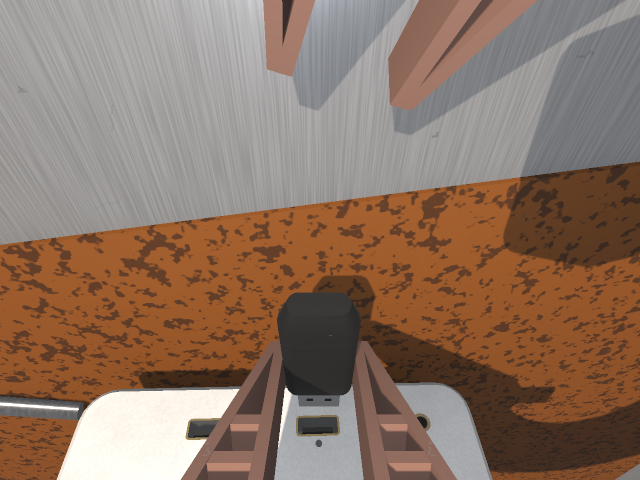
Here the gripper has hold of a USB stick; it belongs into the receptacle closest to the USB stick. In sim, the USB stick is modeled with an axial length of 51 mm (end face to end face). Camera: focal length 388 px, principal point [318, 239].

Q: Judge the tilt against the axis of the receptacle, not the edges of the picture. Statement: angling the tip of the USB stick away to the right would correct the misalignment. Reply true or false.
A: false
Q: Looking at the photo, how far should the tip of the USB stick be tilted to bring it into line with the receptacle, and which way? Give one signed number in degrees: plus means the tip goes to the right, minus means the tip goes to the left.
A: -3°
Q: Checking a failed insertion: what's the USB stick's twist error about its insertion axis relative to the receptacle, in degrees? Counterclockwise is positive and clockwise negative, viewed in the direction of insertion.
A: -3°
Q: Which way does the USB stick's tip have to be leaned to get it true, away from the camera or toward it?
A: Toward
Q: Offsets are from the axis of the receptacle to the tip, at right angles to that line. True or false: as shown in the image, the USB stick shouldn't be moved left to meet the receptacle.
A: True
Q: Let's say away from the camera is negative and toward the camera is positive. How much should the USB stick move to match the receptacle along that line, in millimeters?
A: +3 mm
